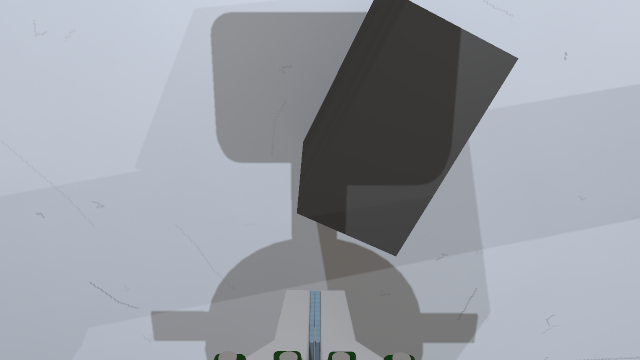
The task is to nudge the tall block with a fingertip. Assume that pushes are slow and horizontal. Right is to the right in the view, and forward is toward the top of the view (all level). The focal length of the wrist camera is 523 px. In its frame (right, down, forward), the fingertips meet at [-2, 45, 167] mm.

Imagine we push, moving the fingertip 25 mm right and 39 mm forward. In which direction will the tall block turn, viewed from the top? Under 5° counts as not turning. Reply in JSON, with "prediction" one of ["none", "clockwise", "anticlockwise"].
{"prediction": "anticlockwise"}

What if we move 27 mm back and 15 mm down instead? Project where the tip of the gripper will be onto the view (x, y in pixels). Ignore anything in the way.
[315, 357]

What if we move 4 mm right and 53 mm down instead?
[325, 240]
